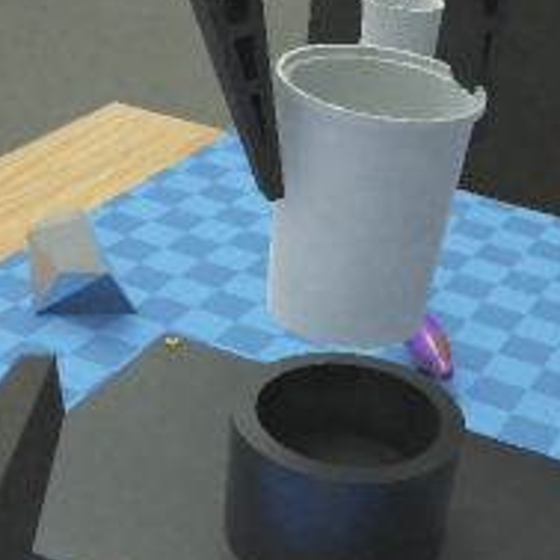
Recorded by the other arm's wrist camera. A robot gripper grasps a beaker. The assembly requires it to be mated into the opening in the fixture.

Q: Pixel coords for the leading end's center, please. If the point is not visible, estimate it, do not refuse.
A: [344, 306]

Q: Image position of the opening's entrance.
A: [348, 412]

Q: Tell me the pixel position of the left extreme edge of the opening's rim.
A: [256, 400]

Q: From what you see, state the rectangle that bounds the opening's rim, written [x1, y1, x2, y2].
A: [255, 363, 441, 467]

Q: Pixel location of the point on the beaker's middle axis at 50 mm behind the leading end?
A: [381, 84]

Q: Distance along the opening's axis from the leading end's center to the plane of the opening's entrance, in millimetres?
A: 23 mm

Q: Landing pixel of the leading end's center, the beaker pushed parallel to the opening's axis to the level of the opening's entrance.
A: [333, 396]

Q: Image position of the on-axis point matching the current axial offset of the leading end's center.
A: [360, 322]

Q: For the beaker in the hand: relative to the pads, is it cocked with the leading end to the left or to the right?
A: Left

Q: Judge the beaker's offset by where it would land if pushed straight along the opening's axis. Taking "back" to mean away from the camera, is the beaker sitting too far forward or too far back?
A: too far back

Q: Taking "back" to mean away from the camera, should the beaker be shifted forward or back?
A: forward

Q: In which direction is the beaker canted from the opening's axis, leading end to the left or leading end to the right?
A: Left

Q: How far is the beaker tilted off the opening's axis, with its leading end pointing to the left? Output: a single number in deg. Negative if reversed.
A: 2
